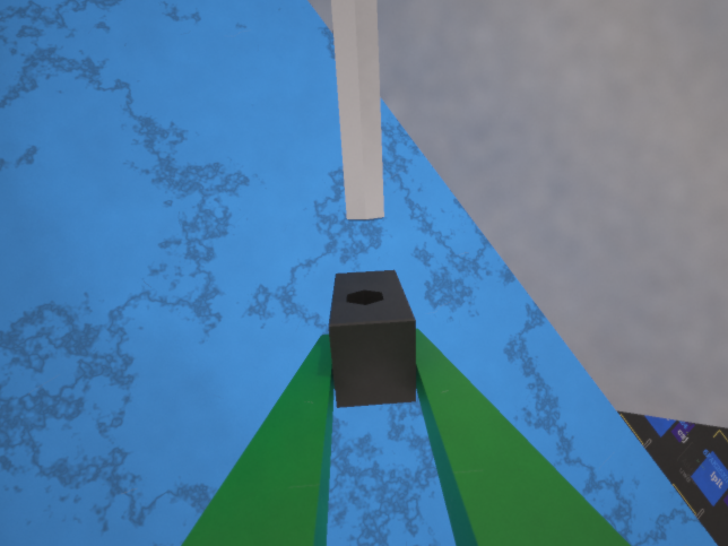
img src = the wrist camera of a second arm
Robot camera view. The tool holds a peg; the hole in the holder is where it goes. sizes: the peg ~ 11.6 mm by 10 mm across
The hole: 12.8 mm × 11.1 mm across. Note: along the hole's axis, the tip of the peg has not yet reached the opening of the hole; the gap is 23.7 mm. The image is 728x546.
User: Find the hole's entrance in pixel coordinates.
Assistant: (364, 297)

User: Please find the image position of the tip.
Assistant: (365, 218)

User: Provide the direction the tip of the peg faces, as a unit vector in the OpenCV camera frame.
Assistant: [0.04, 0.94, 0.35]

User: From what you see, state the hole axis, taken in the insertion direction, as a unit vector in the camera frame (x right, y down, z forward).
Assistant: [0.04, 0.93, 0.37]

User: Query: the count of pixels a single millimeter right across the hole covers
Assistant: 3.3

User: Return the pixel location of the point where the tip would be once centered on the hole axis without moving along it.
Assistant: (360, 218)

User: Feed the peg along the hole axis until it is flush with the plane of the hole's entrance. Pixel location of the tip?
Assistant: (369, 298)

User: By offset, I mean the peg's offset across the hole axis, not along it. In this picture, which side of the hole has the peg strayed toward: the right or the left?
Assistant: It has strayed toward the right.
